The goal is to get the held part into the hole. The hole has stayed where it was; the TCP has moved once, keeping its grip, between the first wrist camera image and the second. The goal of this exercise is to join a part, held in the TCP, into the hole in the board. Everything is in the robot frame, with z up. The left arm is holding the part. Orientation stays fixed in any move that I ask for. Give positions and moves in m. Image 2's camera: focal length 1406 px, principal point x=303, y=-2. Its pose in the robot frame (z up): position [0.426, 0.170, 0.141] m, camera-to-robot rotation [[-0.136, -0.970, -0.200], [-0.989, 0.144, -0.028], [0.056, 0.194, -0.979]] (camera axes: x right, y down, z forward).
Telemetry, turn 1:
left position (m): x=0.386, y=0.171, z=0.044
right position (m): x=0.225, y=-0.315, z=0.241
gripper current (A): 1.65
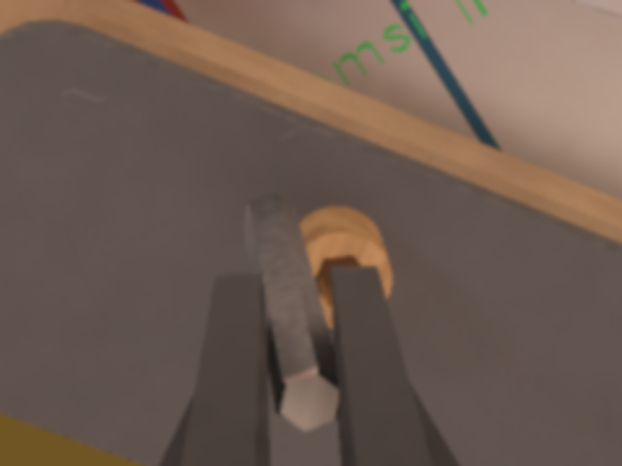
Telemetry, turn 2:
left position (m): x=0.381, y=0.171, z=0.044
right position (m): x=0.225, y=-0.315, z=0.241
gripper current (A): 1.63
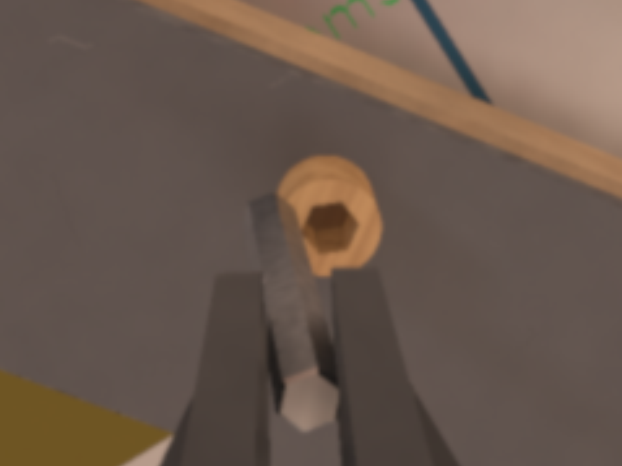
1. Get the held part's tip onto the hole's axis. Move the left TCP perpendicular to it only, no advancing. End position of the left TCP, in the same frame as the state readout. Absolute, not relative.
x=0.379, y=0.166, z=0.044
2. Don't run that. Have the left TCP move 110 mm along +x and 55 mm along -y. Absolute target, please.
x=0.491, y=0.116, z=0.044
